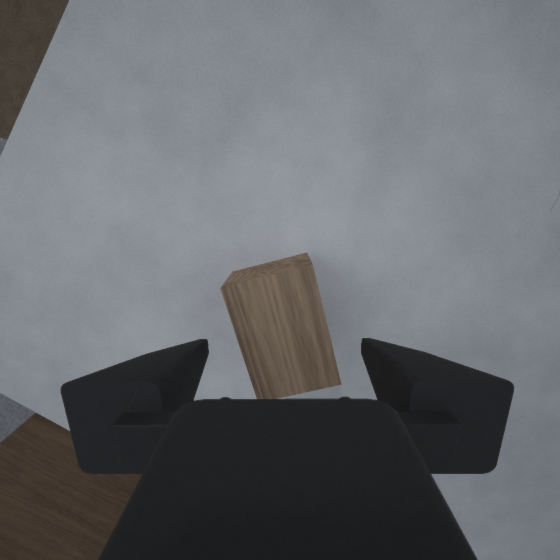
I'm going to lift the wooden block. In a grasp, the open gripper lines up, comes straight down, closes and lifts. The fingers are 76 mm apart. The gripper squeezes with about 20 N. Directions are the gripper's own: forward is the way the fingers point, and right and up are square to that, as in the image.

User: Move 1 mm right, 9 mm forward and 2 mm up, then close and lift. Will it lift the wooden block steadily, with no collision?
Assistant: Yes

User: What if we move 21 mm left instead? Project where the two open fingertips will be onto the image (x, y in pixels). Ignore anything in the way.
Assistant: [167, 346] and [319, 345]

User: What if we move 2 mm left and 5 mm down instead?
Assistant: [206, 355] and [357, 354]

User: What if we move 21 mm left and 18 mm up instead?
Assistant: [163, 312] and [320, 311]
